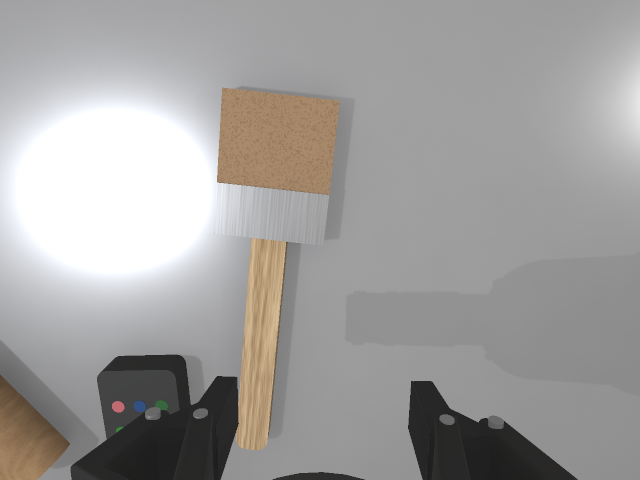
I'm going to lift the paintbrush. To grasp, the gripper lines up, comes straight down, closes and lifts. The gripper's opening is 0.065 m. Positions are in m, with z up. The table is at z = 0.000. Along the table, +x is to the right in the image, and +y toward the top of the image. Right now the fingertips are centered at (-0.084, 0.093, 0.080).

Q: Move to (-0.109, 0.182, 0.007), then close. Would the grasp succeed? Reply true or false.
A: true

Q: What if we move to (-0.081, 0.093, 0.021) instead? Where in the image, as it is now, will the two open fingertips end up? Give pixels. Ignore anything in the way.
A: (268, 333) and (395, 336)
